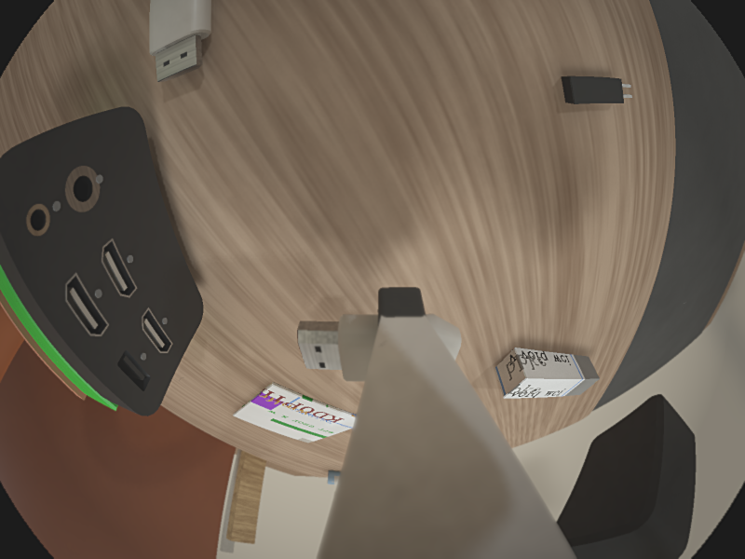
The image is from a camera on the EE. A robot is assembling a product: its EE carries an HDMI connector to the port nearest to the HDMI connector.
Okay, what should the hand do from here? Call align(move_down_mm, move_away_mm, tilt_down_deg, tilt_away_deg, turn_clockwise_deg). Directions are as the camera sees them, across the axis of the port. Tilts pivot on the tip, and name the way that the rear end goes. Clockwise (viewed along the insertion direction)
align(-0.1, -0.1, 0, 0, 0)

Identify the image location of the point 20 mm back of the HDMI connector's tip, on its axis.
(391, 350)

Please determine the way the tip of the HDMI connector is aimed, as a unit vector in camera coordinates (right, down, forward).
[-1.00, 0.00, 0.00]

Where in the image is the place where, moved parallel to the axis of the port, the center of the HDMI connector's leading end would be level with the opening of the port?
(156, 334)

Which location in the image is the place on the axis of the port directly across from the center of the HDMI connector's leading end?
(303, 348)

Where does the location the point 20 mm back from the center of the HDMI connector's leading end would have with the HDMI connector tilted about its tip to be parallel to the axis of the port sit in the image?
(391, 349)

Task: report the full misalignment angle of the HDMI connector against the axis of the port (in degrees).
0
